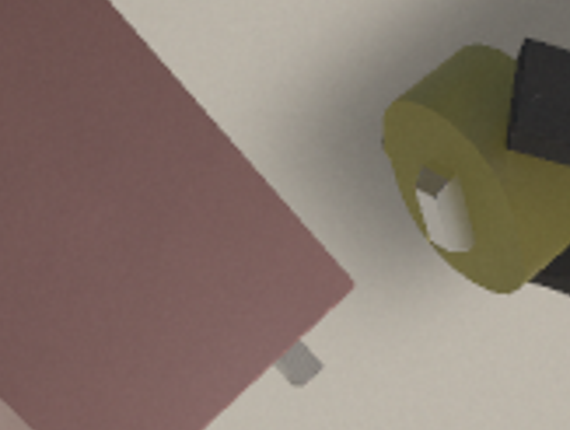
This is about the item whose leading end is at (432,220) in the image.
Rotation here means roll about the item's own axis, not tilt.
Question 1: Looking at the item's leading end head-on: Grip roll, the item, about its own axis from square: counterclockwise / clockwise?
counterclockwise
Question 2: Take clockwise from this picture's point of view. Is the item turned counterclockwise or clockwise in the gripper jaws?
counterclockwise
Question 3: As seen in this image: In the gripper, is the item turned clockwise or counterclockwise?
counterclockwise
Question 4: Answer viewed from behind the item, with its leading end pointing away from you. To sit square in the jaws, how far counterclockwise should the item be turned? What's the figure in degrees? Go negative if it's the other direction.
32
